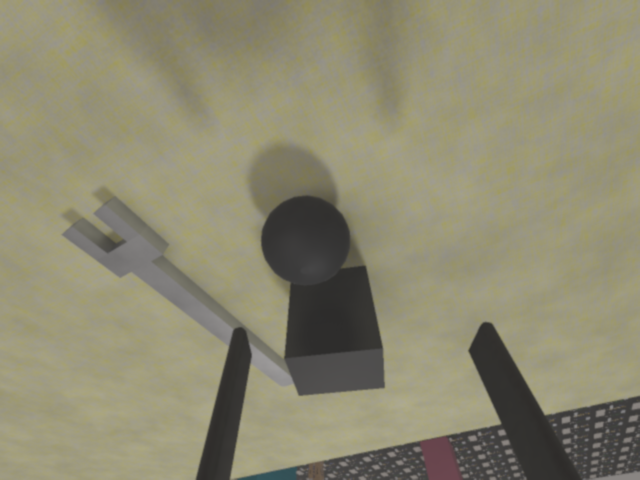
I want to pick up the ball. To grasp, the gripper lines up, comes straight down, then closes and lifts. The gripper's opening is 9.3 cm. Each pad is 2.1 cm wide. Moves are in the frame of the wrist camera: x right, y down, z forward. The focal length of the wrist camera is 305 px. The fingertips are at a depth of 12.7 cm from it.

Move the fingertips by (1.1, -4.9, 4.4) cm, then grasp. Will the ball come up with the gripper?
No
